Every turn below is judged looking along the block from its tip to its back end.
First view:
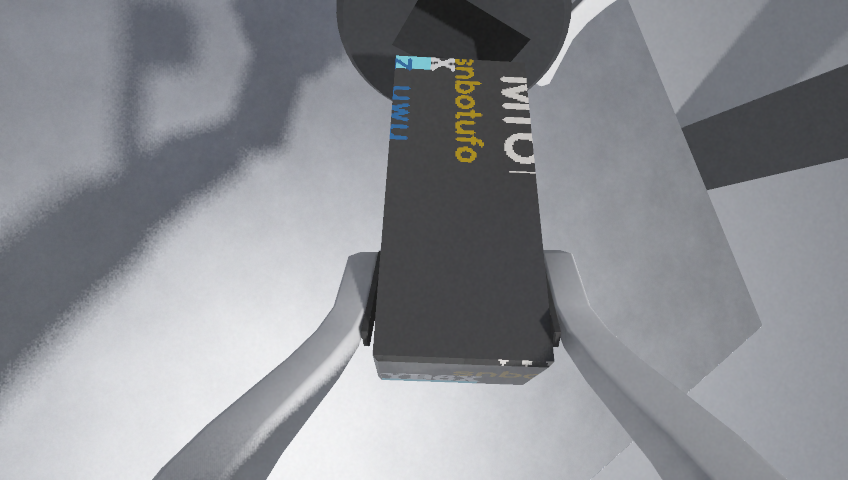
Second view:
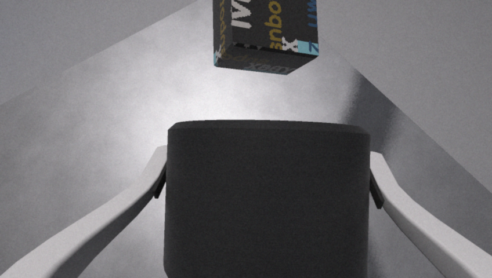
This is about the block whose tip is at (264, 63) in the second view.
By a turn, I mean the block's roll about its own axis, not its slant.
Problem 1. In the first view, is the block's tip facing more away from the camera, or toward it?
Away
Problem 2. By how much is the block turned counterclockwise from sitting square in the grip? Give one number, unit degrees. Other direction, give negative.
7
